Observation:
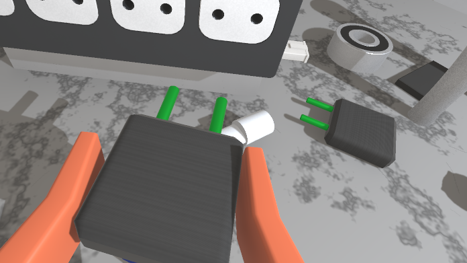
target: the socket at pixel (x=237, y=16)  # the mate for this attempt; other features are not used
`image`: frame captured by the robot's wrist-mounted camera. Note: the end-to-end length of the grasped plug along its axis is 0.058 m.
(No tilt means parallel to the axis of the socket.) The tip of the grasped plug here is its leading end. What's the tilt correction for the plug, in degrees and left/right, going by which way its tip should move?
7.2° left
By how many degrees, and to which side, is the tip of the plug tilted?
7.2° to the right
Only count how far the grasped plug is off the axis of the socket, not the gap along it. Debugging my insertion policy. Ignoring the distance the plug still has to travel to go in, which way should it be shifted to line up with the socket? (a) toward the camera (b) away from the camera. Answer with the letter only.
a
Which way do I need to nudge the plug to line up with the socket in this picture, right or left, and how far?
Right, 14.9 mm
